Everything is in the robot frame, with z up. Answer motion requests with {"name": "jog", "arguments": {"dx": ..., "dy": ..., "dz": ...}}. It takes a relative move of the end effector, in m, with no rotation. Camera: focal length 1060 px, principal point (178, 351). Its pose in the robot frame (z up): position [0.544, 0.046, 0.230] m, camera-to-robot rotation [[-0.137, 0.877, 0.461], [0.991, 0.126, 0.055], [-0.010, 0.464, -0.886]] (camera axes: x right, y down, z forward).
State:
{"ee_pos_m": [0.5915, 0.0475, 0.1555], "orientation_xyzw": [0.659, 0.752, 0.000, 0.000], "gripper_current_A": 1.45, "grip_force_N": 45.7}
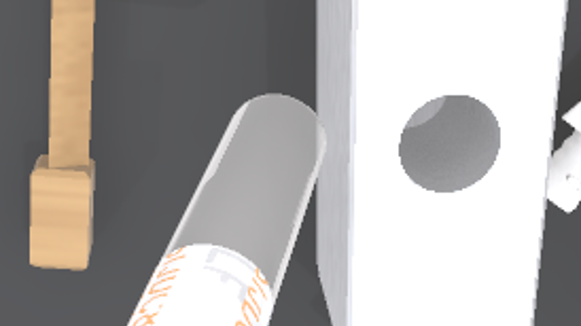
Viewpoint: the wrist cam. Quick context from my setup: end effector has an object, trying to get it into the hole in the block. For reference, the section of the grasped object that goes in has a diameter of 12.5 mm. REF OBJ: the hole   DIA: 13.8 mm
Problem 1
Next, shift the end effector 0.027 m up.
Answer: {"name": "jog", "arguments": {"dx": 0.0000, "dy": 0.0000, "dz": 0.0270}}
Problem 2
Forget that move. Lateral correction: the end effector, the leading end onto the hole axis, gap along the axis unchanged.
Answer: {"name": "jog", "arguments": {"dx": 0.0003, "dy": 0.0243, "dz": 0.0000}}
